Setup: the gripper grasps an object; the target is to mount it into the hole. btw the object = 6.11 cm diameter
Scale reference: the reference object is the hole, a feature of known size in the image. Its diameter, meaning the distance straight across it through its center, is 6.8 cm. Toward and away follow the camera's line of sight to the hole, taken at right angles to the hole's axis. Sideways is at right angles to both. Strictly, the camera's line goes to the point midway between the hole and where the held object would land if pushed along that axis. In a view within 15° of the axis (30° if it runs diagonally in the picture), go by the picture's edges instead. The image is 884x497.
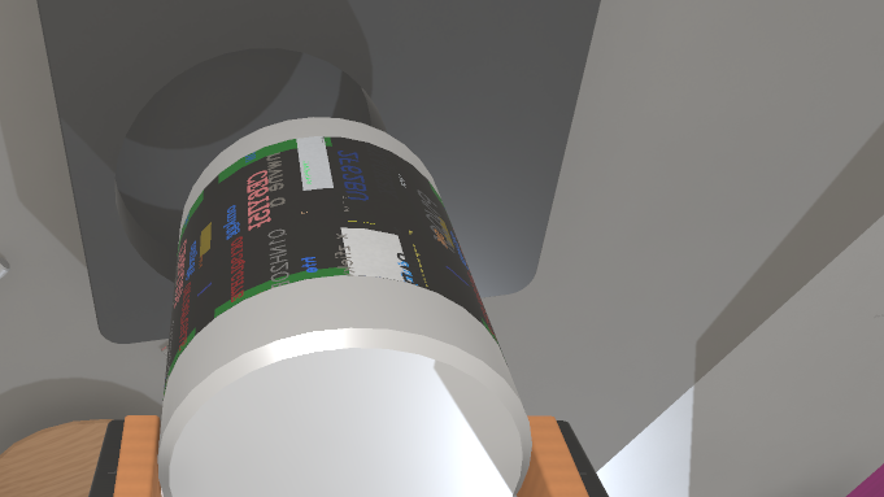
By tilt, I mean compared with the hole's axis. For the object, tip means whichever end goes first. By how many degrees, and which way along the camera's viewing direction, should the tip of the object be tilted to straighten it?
3° toward the camera
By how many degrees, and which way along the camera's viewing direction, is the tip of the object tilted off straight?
3° away from the camera
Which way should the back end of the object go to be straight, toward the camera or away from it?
Away from the camera, by 3°.
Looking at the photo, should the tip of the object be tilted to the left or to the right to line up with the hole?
To the left.
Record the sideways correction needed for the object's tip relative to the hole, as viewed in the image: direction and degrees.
Left, 8°
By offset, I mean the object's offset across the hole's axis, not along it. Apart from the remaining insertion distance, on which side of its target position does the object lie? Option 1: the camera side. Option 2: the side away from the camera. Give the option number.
2
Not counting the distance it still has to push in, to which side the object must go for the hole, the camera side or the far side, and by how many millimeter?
To the camera side, 9 mm.
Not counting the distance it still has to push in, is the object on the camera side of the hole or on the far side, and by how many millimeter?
On the far side, 9 mm.
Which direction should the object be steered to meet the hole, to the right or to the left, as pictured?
It should be steered to the left.
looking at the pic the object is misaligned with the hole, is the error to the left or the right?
to the right
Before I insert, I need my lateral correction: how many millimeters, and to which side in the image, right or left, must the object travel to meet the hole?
8 mm, left
